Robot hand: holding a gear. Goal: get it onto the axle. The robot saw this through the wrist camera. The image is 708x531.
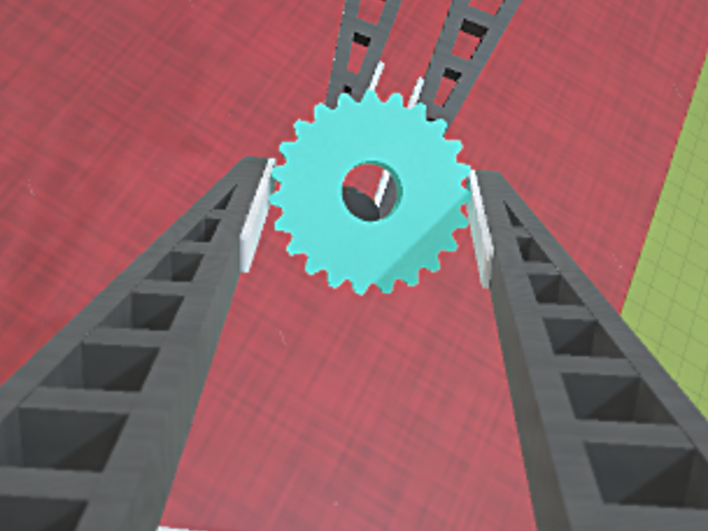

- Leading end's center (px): (368, 193)
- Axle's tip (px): (354, 217)
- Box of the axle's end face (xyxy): [328, 191, 379, 242]
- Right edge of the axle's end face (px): (379, 217)
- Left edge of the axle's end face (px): (328, 216)
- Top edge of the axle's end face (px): (354, 191)
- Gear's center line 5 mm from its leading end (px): (370, 192)
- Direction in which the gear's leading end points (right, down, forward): [-0.07, 0.10, 0.99]
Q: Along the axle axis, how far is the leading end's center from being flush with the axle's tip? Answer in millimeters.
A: Can't tell exactly when looking along the axis: roughly 3 to 21 mm. A side view would settle it.
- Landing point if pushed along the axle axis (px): (365, 194)
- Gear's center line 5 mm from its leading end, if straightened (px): (370, 192)
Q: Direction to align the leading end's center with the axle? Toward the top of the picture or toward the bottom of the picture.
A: Down
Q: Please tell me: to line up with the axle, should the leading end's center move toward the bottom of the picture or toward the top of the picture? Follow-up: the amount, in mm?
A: 4 mm down
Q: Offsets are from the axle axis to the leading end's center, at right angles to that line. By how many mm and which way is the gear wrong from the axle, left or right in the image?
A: 2 mm right
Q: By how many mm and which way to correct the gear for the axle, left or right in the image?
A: 2 mm left
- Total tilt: 0°
